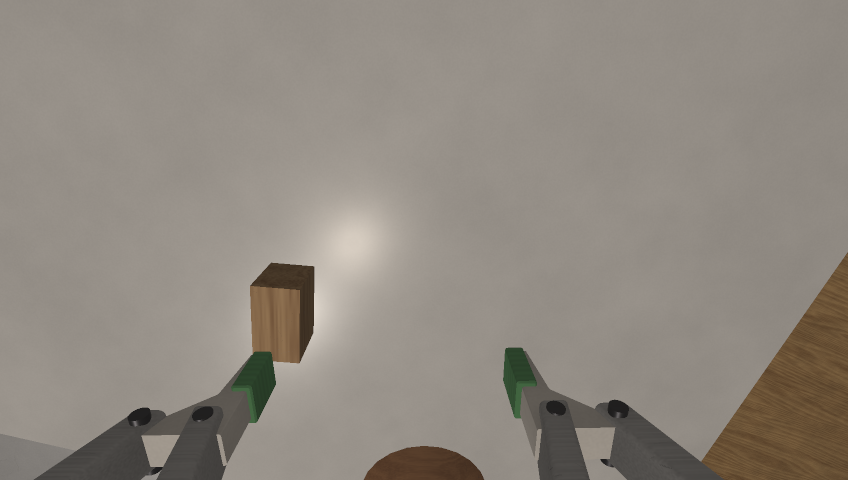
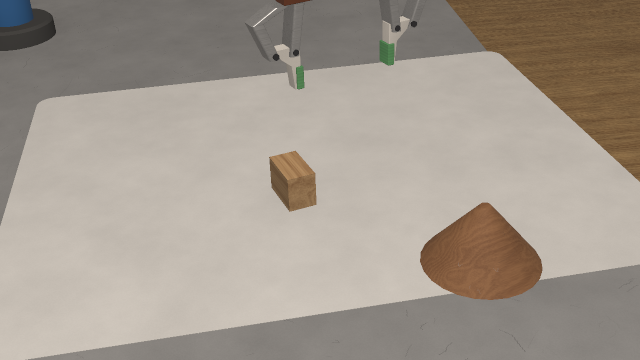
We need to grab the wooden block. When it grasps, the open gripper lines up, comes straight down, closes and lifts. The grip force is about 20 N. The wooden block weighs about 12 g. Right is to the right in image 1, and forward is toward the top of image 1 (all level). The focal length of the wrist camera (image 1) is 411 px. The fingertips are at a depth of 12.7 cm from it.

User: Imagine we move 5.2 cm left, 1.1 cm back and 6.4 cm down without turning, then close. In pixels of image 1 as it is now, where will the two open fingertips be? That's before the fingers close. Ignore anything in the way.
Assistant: (210, 304) and (364, 302)

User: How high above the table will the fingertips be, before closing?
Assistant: 1.5 cm

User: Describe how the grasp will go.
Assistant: It's held firmly, and lifts cleanly.

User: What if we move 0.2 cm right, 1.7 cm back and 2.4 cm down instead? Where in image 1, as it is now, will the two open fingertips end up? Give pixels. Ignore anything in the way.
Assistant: (306, 366) and (494, 363)

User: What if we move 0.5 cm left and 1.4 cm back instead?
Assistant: (262, 405) and (484, 401)

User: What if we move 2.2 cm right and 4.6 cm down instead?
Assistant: (363, 299) and (533, 296)
